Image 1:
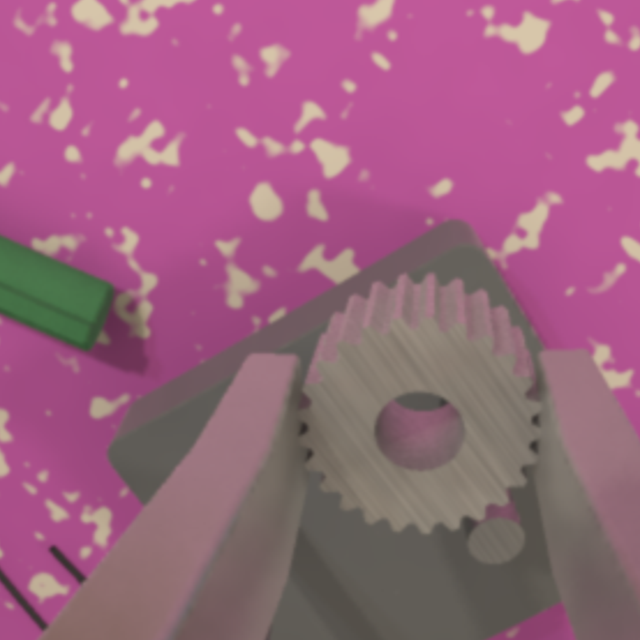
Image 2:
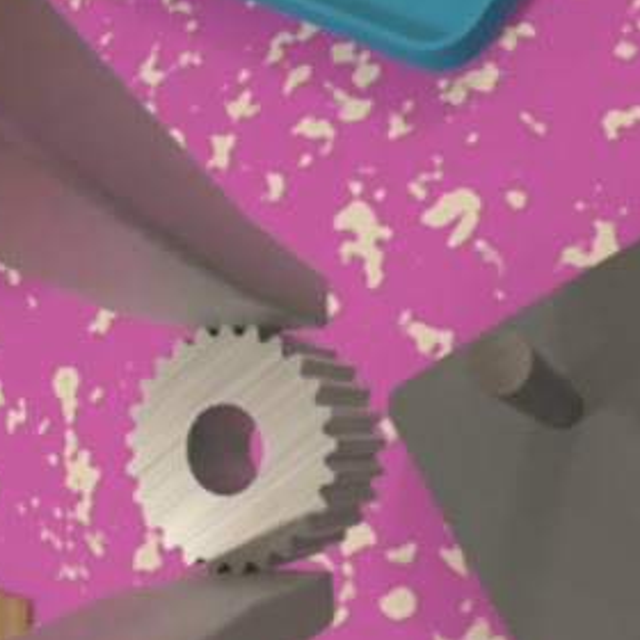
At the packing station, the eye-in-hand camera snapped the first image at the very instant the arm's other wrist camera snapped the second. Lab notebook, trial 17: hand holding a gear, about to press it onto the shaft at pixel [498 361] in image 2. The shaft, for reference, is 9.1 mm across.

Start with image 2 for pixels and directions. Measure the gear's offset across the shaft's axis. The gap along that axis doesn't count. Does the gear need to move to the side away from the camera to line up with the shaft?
No

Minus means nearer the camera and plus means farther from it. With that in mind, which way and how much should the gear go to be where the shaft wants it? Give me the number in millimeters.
-25.3 mm

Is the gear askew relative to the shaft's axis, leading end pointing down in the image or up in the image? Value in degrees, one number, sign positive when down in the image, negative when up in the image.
-5

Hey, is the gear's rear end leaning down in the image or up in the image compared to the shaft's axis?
down

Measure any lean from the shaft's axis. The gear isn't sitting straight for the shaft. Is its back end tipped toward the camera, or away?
Toward

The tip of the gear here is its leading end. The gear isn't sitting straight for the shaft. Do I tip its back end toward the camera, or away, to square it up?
Away
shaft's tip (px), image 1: [496, 541]
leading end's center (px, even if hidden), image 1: [422, 376]
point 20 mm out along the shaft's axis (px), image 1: [517, 619]
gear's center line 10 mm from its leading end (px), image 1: [421, 407]
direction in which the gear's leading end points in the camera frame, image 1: [0.01, -0.17, 0.98]
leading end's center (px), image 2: [284, 447]
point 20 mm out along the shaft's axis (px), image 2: [458, 331]
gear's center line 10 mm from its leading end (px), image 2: [250, 448]
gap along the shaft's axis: 1.6 mm
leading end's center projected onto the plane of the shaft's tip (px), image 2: [289, 448]
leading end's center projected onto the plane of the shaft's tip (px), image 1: [421, 372]
